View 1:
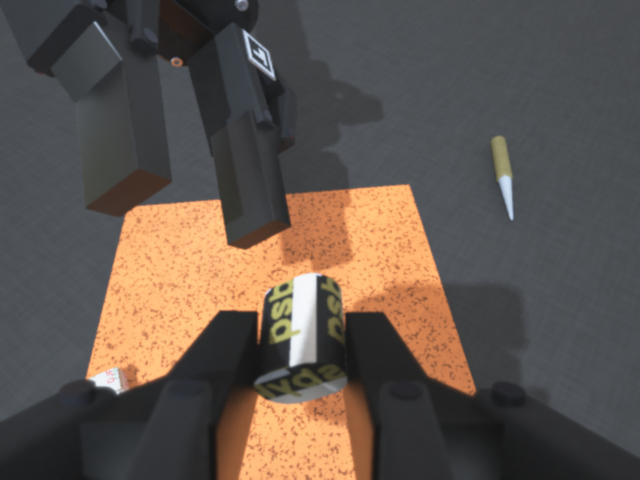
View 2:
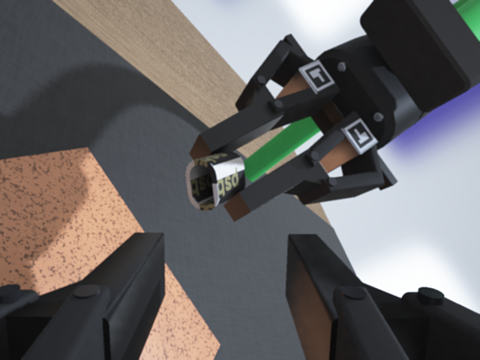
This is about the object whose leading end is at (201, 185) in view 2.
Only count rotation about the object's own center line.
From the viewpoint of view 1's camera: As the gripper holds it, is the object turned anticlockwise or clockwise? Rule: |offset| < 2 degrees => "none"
anticlockwise
